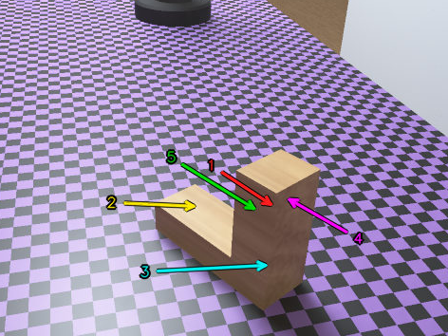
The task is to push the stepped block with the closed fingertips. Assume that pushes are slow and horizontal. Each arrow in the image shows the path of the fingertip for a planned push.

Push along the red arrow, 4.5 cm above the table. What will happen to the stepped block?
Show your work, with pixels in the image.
The push goes from (222, 172) to (270, 204).
In the image, it goes mostly right.
The center of mass is at (245, 230). Projected to the push's height, it's at (248, 190).
The push's line passes through the center of mass.
Pushing right, through the center of mass, slides it with almost no turn.
Answer: It slides along with almost no turn.
